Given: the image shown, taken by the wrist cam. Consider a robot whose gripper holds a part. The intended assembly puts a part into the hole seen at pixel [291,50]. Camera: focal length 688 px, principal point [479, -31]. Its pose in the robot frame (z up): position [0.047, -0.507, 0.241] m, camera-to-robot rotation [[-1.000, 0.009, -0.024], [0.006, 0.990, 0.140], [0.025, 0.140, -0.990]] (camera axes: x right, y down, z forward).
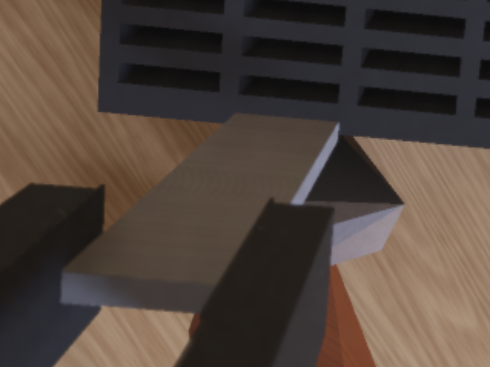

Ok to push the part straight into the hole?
Not yet. Swing the part's tail end 2° toward the bottom of the picture, pivoting on its leading end. Move the part 1 mm to the left and 18 mm toward the top of the picture. Then guide it straight in.
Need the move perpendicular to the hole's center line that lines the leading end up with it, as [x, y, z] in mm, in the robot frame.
[0.6, -17.8, 0.0]
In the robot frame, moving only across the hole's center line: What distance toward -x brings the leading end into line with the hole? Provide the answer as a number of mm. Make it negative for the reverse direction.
-1
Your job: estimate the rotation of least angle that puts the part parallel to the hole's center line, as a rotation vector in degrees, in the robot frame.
[-2, -1, 0]
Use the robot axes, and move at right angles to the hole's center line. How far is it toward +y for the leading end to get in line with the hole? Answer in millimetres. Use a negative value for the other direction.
-18
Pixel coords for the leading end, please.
[287, 126]
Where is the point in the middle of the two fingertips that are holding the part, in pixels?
[185, 254]
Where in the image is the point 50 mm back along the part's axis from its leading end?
[218, 210]
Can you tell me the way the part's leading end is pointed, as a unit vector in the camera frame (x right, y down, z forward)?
[-0.01, -0.10, 1.00]
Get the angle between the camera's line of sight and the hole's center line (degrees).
20°
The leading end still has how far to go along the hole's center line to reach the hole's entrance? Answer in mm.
11 mm
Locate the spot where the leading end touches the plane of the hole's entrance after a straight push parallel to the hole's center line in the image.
[297, 112]
